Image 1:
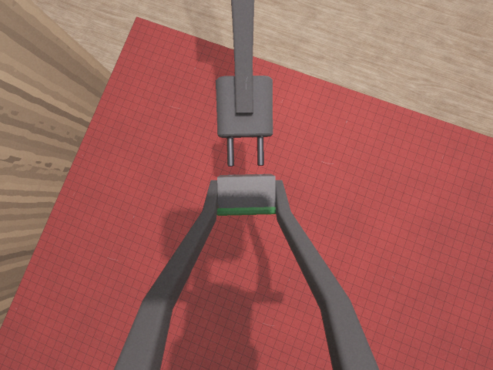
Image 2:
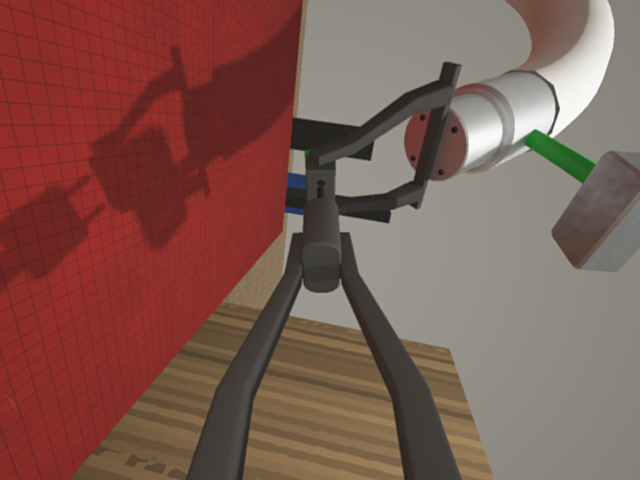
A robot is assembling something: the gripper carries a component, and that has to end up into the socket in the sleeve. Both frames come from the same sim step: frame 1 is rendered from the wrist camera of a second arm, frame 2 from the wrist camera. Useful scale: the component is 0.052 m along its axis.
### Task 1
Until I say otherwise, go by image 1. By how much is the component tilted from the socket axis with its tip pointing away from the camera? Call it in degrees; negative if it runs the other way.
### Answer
0
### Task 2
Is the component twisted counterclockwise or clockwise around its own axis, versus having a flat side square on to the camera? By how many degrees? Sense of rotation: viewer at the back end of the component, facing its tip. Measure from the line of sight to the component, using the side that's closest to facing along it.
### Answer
1° counterclockwise
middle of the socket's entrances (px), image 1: [246, 175]
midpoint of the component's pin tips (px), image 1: [245, 165]
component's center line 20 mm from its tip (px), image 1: [245, 133]
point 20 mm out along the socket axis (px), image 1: [245, 143]
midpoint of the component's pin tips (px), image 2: [320, 203]
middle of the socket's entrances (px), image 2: [320, 197]
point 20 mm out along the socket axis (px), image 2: [321, 218]
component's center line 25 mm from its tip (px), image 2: [321, 231]
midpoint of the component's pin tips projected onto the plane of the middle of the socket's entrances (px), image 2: [320, 197]
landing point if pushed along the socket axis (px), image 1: [246, 175]
